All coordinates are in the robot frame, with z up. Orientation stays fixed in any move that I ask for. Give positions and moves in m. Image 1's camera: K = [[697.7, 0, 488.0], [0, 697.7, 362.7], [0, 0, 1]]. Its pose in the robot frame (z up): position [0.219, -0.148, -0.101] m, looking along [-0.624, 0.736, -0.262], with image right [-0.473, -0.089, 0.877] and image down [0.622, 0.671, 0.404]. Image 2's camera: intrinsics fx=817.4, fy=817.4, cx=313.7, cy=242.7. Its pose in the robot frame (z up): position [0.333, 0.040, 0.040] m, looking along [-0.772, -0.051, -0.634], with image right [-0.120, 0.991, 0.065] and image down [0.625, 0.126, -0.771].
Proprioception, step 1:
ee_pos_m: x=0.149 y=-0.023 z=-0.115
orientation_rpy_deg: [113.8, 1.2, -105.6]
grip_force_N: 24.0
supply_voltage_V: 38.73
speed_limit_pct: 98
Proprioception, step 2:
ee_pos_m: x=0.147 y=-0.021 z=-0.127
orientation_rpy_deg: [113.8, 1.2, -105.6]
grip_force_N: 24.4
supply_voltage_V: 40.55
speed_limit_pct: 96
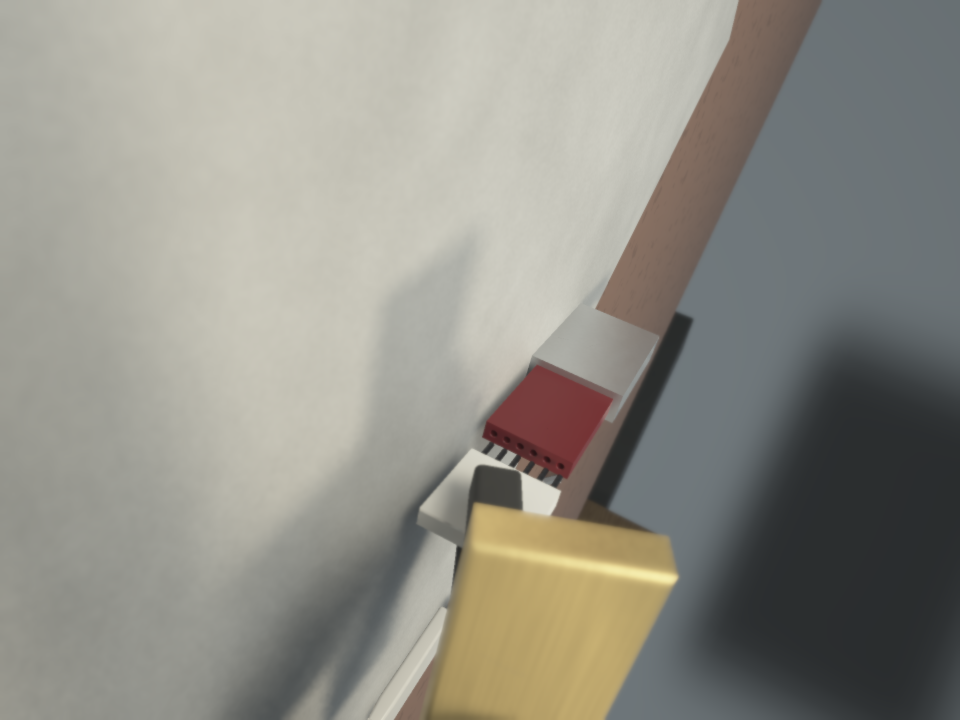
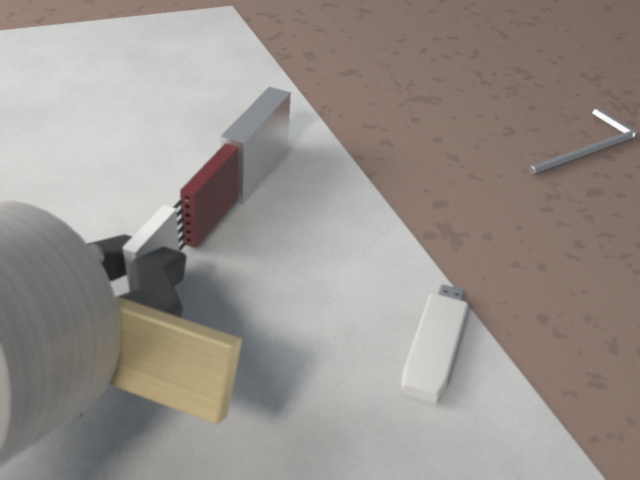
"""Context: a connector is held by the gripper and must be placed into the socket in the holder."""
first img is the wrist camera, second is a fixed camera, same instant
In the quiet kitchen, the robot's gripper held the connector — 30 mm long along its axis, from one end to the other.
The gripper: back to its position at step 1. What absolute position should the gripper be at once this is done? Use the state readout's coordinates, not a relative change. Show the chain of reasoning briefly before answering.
Now at x=0.147 y=-0.021 z=-0.127
Move by x=0.002 y=-0.002 z=0.012
x: 0.147 + 0.002 = 0.149
y: -0.021 - 0.002 = -0.023
z: -0.127 + 0.012 = -0.115
So: x=0.149 y=-0.023 z=-0.115
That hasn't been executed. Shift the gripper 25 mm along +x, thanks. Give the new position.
x=0.172 y=-0.021 z=-0.127
